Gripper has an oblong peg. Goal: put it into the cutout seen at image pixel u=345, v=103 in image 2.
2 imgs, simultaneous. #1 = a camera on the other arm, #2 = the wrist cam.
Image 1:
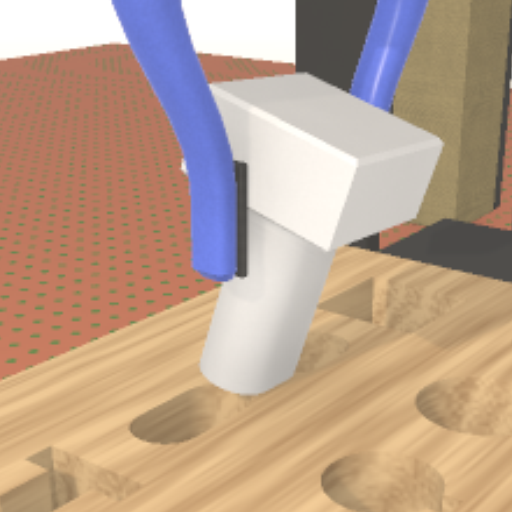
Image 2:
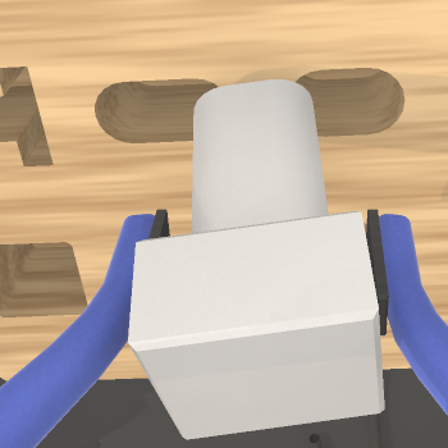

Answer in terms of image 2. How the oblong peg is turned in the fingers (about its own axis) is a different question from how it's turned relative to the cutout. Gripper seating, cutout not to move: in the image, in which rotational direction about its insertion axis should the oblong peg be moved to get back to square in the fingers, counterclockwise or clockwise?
Clockwise
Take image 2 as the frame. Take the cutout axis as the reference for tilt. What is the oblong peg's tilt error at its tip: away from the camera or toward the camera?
The tip is off by 16.1° toward the camera.
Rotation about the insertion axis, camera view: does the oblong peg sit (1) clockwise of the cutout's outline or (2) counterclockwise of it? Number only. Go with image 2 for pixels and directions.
2
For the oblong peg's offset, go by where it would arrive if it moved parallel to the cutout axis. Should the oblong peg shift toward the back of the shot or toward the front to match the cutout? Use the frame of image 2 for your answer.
Toward the front
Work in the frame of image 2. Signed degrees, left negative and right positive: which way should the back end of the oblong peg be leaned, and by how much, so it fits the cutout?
-6.2°
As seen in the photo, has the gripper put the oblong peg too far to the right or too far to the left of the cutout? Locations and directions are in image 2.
It has put it too far to the left.
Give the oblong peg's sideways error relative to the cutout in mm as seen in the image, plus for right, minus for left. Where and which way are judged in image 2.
-19 mm
